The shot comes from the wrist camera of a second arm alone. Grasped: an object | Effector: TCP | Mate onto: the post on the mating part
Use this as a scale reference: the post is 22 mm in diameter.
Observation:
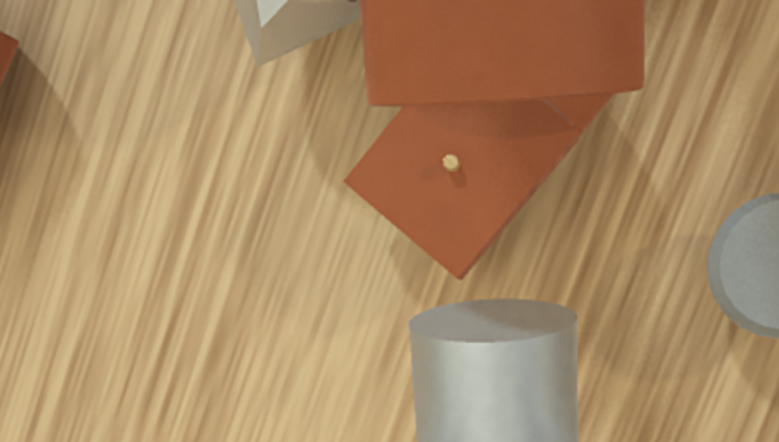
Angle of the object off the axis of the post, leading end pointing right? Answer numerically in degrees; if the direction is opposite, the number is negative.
0
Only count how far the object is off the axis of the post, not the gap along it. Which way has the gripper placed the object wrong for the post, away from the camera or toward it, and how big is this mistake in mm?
Toward the camera, 5.4 mm.
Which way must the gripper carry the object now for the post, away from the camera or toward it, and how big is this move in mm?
Away from the camera, 5.4 mm.
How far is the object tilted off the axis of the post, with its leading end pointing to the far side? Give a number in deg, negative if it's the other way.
0
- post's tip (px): (492, 318)
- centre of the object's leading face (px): (503, 96)
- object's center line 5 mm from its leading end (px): (502, 51)
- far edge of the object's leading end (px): (502, 93)
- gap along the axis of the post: 27.8 mm
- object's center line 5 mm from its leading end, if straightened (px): (502, 51)
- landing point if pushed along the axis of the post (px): (511, 329)
